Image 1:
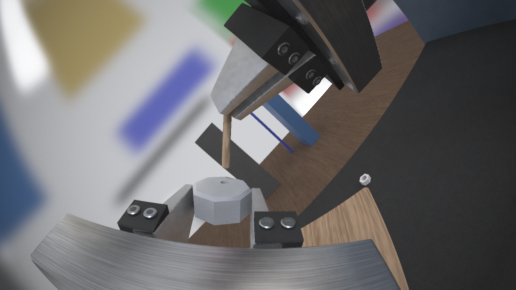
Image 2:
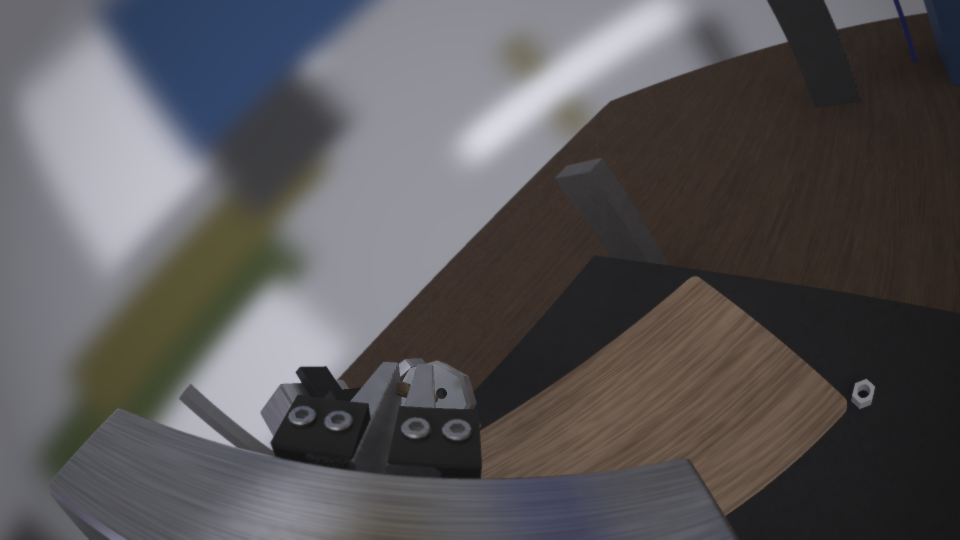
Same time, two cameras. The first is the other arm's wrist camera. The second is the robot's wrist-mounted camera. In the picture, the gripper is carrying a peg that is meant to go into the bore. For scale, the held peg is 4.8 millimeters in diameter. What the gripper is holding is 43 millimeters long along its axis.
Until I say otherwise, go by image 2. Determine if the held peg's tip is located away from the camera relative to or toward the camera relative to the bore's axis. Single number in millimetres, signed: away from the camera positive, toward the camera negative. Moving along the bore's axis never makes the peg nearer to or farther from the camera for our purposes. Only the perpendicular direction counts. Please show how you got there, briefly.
Image 2: leading end at [432, 398], bore at [441, 393]
Image 1: leading end at [226, 167], bore at [224, 182]
Let g be the gap along the axis, d the offset away from image 2's camera, and s the offset downward in image 2
s ≈ 2.2 mm
In image 2 it looks 3.7 mm out along the axis: 0.26 g + 0.96 d - 0.02 s = 3.7
In image 1 it looks 8.5 mm out along the axis: 0.93 g - 0.25 d - 0.27 s = 8.5
Solving: g = 10.1 mm, d = 1.2 mm
Answer: +1.2

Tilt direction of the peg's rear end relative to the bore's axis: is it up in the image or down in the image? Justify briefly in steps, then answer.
Leading end at [432, 398]
30 mm back along its center line: [413, 392]
If it were straight, that would be at [407, 399]
The difference has a component of 7.0 px up in the image
At about 2.86 px/mm, that's 7.0 / 2.86 = 2.4 mm
Its rear end leans asin(2.4 / 30) = 5° that way, so its leading end points down in the image
Answer: up

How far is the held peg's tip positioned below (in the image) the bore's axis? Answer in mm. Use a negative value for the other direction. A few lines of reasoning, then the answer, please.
Leading end at [432, 398], bore at [441, 393]
Gap along the axis ≈ 10.0 mm
Pushed straight in, it lands at [439, 398]
Its miss has a component of 4.9 px down in the image
Scale that way ≈ 2.19 px/mm
Offset = 4.9 / 2.19 = 2.2 mm
Answer: +2.2
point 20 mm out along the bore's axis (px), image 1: [225, 150]
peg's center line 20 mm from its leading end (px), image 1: [226, 133]
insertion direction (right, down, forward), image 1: [-0.06, 0.98, 0.17]
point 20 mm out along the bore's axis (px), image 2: [428, 393]
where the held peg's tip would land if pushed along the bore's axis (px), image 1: [225, 183]
